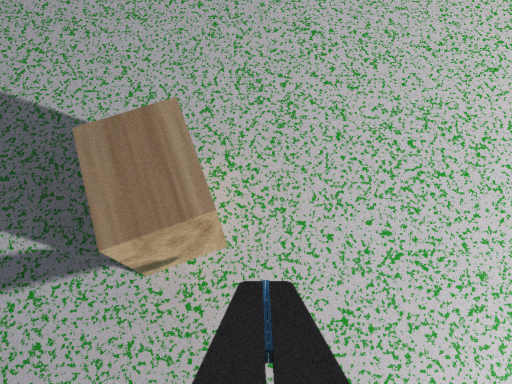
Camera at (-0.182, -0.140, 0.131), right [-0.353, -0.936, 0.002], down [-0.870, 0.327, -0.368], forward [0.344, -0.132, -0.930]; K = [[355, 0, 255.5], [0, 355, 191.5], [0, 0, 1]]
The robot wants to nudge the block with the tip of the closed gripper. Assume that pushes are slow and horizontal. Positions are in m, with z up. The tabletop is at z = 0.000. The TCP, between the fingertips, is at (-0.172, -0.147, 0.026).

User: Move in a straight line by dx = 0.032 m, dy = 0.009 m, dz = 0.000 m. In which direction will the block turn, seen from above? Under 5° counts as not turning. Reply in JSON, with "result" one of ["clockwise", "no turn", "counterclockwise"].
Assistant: {"result": "counterclockwise"}

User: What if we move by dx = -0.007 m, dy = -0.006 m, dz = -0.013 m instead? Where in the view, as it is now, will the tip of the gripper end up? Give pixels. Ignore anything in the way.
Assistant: (290, 306)

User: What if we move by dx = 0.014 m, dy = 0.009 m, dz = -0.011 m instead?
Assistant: (224, 257)

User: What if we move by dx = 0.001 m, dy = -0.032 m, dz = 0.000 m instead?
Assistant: (362, 244)
